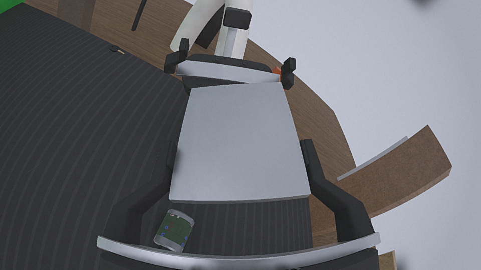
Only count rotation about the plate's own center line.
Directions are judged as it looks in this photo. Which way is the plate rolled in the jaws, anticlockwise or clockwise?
Anticlockwise
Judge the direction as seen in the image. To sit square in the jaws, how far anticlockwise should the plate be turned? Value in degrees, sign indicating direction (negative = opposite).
-4
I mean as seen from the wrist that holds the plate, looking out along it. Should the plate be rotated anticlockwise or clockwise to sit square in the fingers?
Clockwise
